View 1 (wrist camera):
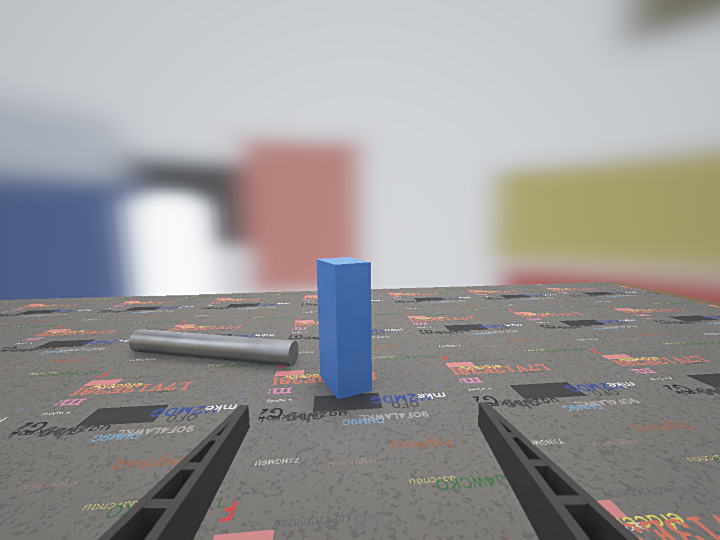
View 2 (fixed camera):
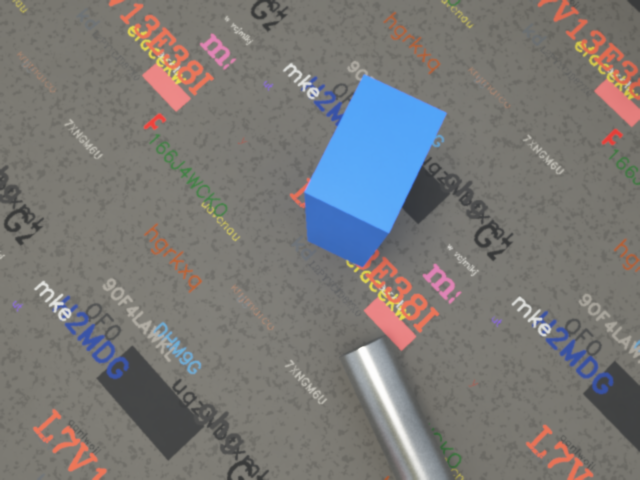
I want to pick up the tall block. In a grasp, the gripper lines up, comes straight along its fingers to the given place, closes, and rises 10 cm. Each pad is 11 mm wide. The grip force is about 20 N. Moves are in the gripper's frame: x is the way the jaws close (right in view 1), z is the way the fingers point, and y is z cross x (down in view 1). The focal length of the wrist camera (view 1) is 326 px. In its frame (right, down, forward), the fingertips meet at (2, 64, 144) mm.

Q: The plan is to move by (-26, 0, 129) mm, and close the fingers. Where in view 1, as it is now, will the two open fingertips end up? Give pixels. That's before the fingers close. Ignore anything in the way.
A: (270, 325) and (391, 324)

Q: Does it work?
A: Yes.
